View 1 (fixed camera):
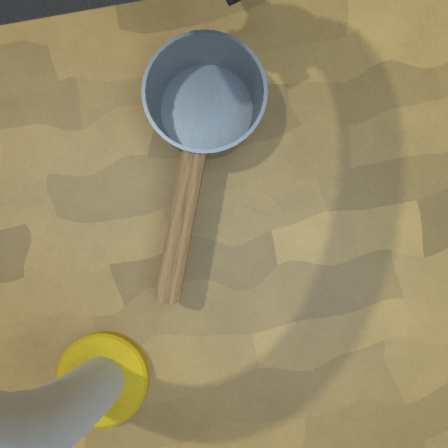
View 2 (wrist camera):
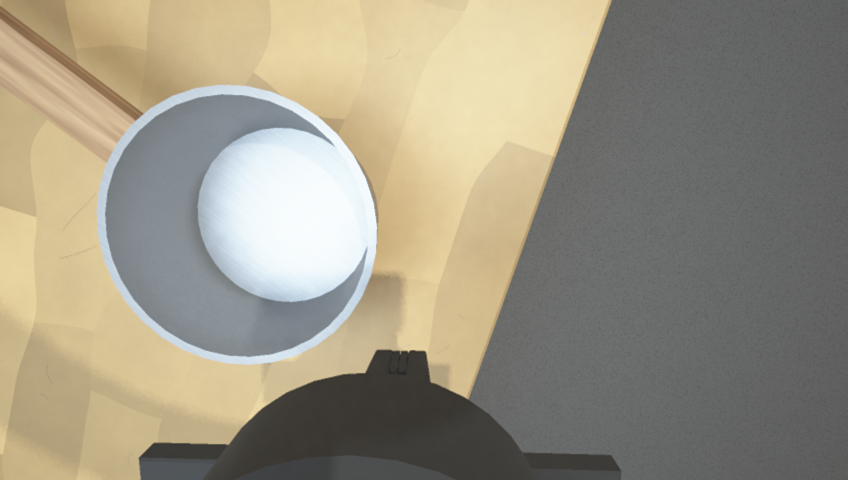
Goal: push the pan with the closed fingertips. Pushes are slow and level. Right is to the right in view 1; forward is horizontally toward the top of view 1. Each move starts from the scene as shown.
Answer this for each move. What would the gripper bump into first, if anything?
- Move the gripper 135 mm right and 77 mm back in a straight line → Nothing
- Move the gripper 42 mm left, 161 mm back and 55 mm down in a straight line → The pan
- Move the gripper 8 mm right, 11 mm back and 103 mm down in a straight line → The pan
